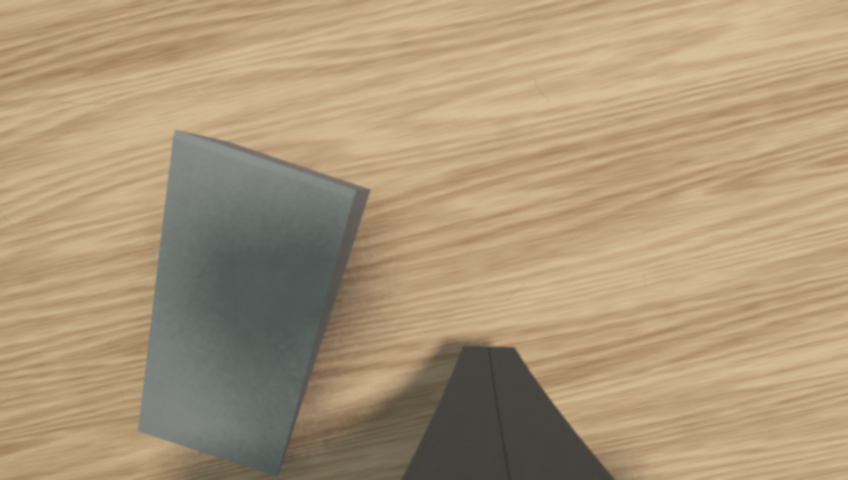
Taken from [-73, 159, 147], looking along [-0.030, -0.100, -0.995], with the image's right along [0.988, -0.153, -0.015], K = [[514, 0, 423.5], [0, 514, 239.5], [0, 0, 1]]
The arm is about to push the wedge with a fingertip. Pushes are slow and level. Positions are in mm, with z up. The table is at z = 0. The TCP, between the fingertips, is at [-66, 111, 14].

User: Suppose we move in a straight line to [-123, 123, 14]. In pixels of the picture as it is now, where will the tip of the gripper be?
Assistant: [268, 348]

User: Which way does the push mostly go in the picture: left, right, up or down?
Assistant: left

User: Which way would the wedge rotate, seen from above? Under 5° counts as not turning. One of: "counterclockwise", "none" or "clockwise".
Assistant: clockwise

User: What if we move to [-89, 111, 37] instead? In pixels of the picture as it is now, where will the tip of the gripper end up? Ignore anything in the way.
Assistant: [395, 410]
